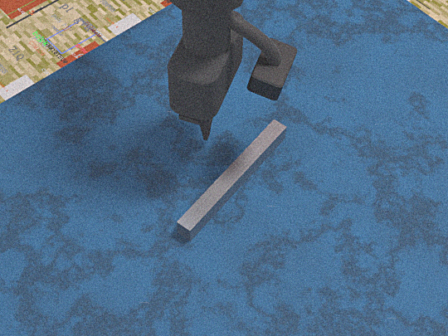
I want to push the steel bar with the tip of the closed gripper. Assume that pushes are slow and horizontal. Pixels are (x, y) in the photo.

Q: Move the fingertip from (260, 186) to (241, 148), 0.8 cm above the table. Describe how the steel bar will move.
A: It slides, and turns counterclockwise by about 20° (seen from above).
